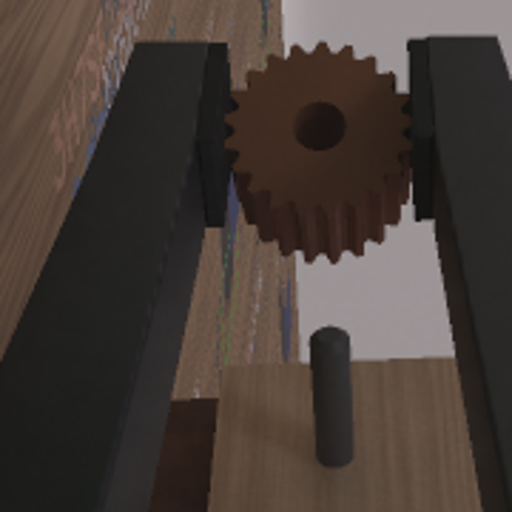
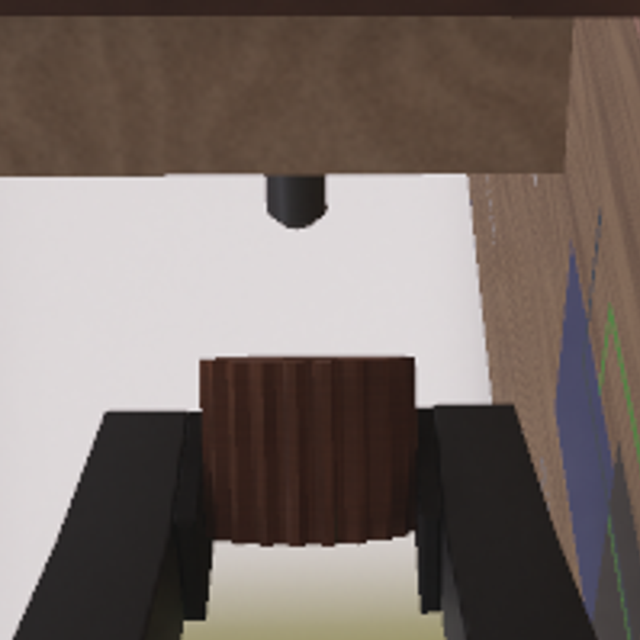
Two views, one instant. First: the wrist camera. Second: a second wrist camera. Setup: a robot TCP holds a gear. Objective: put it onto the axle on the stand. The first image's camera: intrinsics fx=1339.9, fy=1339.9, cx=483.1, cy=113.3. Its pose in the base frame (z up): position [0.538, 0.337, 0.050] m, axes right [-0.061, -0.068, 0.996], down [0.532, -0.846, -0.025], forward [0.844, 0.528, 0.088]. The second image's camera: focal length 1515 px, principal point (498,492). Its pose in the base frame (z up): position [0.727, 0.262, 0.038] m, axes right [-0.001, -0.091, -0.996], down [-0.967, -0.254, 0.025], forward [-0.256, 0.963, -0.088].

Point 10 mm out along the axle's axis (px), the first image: (326,282)
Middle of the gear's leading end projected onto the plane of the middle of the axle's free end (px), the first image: (329,291)
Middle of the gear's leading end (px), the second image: (308,357)

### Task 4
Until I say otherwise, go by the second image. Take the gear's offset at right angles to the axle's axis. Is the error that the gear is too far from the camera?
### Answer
Yes

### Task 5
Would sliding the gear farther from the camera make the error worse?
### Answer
Yes
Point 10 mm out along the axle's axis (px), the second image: (302,312)

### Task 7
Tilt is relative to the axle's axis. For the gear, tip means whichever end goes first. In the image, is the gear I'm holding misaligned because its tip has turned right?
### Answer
Yes

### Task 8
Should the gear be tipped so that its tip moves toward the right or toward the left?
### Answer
Its tip should move toward the left.
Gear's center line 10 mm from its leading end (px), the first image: (321,154)
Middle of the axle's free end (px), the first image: (329,334)

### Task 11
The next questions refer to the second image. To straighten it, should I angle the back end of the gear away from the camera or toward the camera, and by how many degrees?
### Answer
Away from the camera, 29 degrees

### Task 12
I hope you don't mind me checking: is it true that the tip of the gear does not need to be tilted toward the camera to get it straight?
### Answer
No
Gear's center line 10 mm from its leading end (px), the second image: (310,448)
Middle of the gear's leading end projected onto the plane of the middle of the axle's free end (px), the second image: (299,183)
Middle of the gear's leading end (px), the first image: (324,182)
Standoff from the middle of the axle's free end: 20.6 mm
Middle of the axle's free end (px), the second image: (297,221)
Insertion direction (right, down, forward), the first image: [-0.03, 0.81, 0.59]
